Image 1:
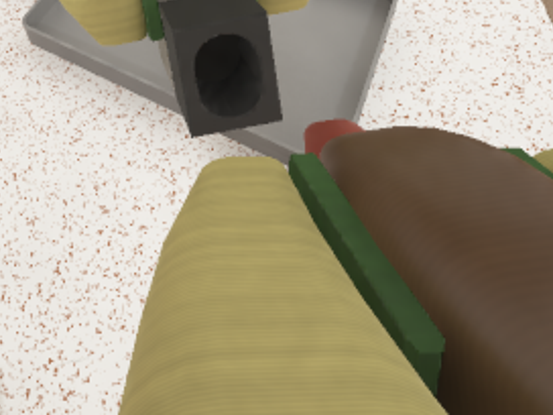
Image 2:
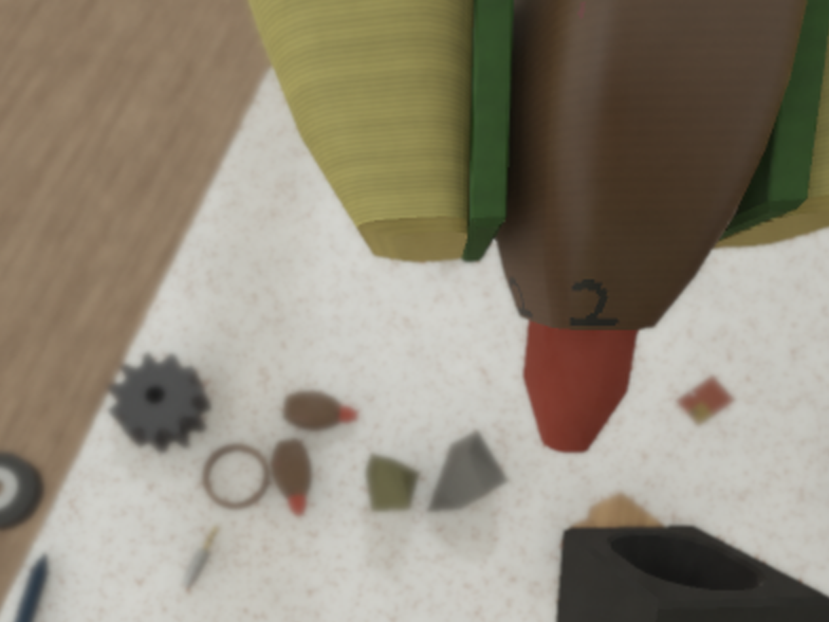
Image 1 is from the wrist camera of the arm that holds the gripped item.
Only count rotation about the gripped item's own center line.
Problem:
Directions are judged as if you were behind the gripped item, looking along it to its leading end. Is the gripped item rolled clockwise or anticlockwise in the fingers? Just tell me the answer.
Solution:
anticlockwise
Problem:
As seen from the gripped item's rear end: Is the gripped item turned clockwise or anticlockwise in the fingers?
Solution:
anticlockwise
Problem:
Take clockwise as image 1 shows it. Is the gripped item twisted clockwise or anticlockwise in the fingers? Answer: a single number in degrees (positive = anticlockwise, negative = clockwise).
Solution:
9
